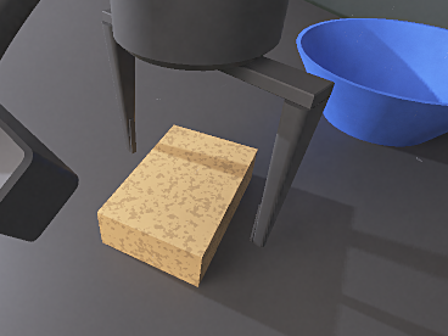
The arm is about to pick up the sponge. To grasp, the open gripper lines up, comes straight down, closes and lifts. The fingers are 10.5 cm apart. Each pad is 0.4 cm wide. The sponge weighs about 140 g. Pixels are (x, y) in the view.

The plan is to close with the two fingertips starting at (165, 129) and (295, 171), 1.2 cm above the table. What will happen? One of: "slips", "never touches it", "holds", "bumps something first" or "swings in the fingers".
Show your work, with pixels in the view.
Way in: clear.
Between the pads: nothing. They close 0.6 cm to the side of it.
Answer: never touches it
